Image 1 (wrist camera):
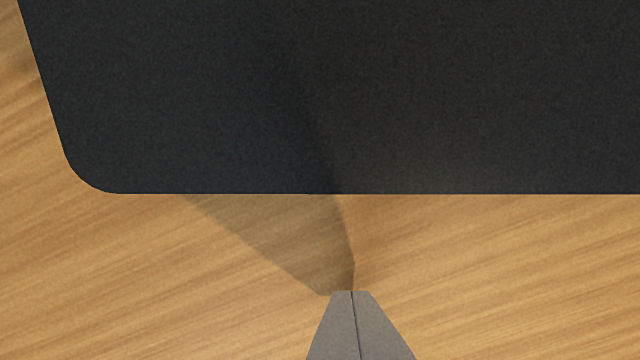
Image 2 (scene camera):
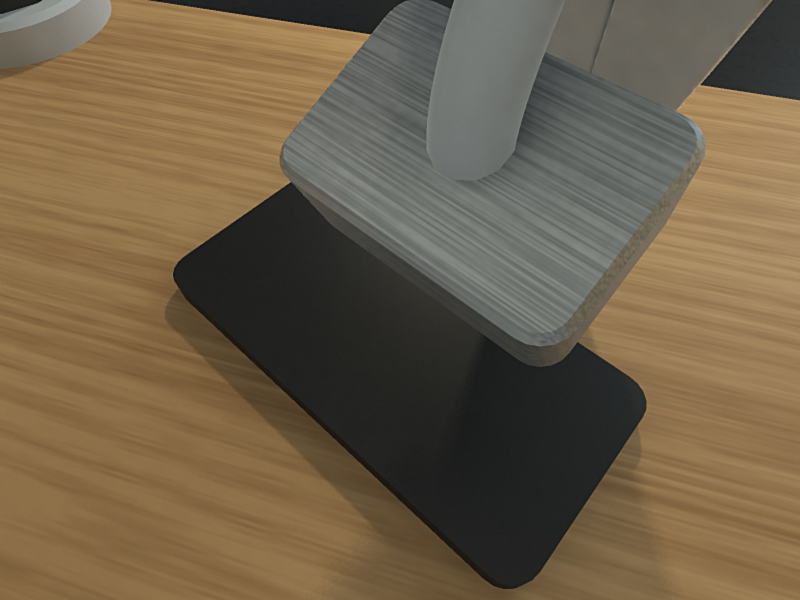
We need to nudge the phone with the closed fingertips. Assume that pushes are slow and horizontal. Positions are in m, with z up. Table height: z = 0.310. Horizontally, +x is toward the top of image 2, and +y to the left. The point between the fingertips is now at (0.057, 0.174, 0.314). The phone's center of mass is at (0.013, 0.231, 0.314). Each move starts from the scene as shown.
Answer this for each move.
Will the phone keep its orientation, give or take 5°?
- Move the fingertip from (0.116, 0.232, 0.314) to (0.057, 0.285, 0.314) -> No
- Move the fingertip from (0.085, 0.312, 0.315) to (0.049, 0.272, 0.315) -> Yes
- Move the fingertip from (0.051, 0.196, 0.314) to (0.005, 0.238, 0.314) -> Yes
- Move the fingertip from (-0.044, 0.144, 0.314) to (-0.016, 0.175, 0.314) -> Yes
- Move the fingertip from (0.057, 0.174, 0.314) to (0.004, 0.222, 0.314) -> No
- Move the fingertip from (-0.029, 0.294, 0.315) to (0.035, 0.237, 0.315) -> No
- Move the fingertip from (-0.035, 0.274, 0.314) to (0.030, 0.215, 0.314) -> Yes
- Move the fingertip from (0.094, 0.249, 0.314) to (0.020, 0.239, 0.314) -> No
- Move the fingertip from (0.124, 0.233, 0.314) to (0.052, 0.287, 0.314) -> No
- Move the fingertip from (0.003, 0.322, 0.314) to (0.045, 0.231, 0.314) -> No
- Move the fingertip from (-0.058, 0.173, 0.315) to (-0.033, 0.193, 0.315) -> Yes
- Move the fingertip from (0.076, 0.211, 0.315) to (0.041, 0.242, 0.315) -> No
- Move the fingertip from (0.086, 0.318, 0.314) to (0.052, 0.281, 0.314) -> Yes
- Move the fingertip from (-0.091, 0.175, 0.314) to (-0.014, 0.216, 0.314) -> Yes
